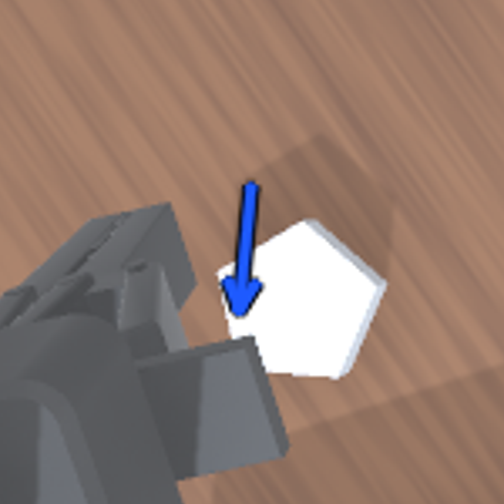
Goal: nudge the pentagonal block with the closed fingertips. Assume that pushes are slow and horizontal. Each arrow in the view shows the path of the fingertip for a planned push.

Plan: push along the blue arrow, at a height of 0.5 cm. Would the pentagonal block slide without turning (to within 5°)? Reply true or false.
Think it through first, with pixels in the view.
The push goes from (251, 187) to (239, 309).
In the view, it goes mostly down.
The center of mass is at (300, 303).
The push's line passes left of the center of mass.
Pushing down, left of the center of mass, turns it counterclockwise.
Answer: false
